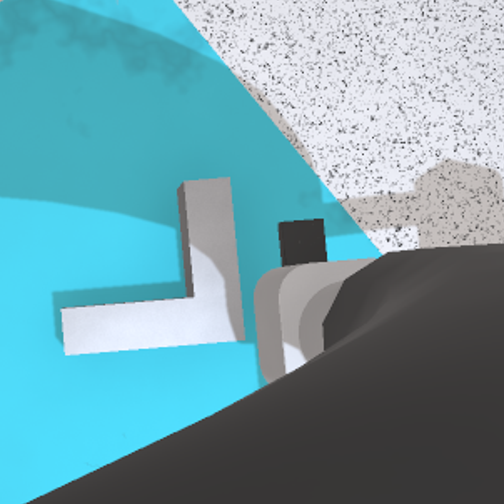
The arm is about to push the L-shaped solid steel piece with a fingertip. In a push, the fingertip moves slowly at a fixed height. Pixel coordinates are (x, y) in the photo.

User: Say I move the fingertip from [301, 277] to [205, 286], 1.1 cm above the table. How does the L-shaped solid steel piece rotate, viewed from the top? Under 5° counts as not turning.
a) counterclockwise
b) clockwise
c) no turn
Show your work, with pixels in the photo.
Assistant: In the photo, it goes mostly left.
The center of mass is at [173, 289].
The push's line passes through the center of mass.
Pushing left, through the center of mass, slides it with almost no turn.
Answer: c
